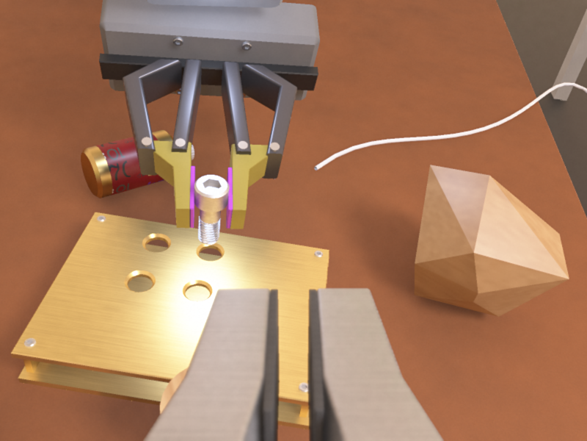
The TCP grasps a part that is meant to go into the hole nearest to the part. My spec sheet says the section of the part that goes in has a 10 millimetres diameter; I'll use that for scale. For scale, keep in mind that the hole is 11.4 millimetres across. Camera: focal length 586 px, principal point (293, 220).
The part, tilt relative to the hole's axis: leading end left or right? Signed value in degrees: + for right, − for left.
-1
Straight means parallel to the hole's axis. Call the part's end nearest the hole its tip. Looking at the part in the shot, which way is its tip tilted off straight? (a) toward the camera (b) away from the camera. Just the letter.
b
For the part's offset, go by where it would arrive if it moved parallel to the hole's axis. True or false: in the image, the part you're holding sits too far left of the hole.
True
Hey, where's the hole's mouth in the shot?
(210, 251)
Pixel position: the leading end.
(208, 238)
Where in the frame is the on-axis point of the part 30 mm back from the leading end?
(211, 191)
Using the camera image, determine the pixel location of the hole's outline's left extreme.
(198, 251)
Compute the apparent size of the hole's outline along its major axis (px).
23 px
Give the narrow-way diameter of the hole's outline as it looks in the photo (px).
16 px
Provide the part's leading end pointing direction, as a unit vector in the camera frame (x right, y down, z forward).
[-0.14, 0.73, 0.67]
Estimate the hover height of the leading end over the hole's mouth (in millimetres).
8.8 mm
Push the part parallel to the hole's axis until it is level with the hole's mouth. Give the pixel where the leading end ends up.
(208, 251)
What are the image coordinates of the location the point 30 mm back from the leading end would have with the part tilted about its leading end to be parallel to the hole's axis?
(210, 188)
